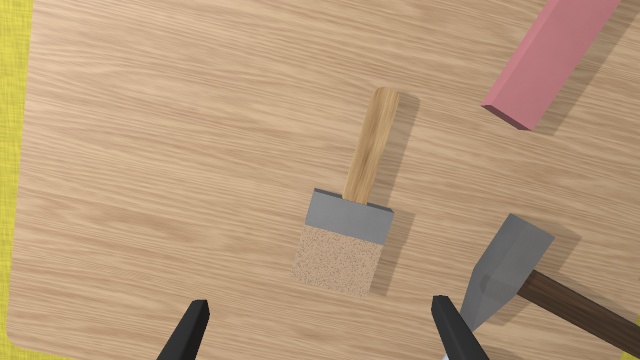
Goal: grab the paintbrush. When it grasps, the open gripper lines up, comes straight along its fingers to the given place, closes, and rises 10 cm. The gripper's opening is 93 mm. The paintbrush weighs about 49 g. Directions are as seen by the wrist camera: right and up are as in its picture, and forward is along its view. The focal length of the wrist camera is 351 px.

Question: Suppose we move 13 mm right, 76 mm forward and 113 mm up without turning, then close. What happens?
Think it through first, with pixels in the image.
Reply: Open fingertips: [266, 84] and [413, 82]
Their height above the table: 31 mm
Way in: clear.
Between the pads: nothing. They close 69 mm to the side of it.
Answer: The fingers miss it, and close on air.

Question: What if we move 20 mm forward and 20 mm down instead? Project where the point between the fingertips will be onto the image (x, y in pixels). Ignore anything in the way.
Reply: [321, 332]

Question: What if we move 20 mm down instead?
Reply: [320, 353]

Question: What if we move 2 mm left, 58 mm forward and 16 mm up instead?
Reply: [316, 242]

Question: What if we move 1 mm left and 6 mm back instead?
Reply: [317, 310]
